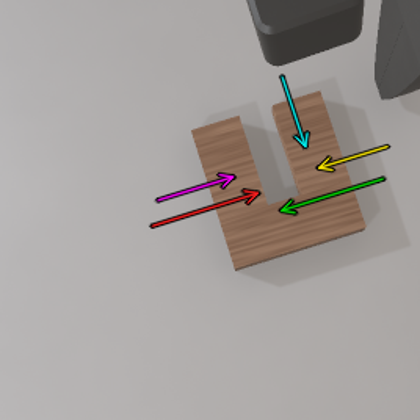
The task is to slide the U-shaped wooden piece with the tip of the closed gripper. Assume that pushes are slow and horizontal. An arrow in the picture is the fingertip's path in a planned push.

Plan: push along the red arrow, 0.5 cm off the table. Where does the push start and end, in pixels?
From (152, 226) to (257, 193)

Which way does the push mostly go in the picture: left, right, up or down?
right

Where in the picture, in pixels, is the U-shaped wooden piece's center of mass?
(279, 185)

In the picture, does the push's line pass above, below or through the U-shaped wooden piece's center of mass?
Through it

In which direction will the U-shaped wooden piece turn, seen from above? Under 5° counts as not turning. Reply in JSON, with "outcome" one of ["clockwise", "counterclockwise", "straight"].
{"outcome": "straight"}
